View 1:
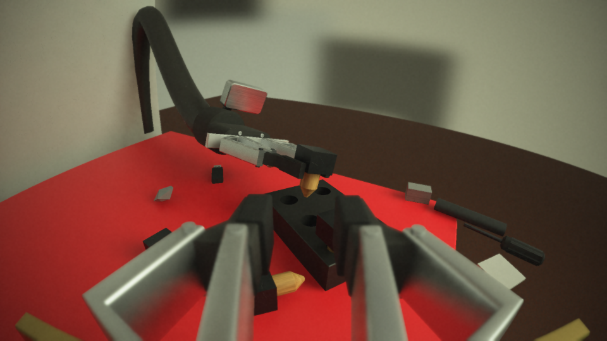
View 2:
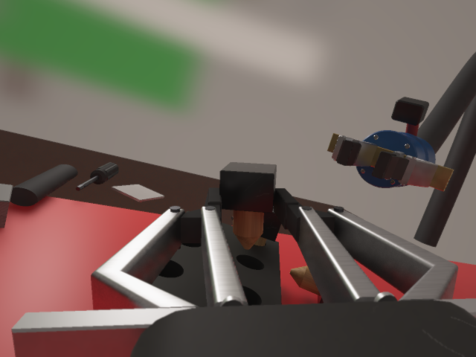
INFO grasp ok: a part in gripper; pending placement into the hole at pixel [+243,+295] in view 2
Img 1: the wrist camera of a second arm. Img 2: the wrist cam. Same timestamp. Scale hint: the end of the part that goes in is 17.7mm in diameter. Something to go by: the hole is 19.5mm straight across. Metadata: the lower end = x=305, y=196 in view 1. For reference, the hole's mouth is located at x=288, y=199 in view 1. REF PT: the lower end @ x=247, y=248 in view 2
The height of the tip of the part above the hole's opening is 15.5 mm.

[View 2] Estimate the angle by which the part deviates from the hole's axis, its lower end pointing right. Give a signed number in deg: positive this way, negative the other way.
15.0
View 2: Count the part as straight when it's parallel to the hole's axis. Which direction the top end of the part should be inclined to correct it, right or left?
It should be inclined to the right.
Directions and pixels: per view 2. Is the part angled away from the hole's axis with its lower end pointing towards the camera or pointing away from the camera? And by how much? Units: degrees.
away, 5.7°
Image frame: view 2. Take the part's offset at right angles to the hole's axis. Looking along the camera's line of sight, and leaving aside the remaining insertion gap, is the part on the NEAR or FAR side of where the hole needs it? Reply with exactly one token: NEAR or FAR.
FAR
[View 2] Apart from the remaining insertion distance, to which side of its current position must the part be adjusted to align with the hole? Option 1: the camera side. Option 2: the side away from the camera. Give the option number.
1
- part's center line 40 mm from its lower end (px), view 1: x=315, y=157
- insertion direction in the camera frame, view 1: [-0.04, 0.90, 0.43]
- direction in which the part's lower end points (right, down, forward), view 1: [-0.22, 0.95, 0.22]
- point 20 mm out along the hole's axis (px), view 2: x=255, y=260
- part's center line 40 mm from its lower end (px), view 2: x=249, y=182
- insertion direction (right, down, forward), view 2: [-0.30, 0.94, 0.15]
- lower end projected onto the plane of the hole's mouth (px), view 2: x=239, y=271
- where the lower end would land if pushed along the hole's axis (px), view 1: x=305, y=209
